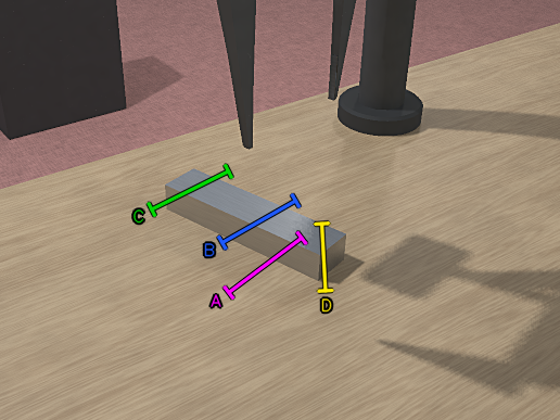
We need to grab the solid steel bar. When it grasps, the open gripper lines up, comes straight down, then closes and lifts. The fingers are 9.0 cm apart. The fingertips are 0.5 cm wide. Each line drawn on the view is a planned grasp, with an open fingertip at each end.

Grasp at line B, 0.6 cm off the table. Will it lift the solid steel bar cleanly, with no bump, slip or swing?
Yes.
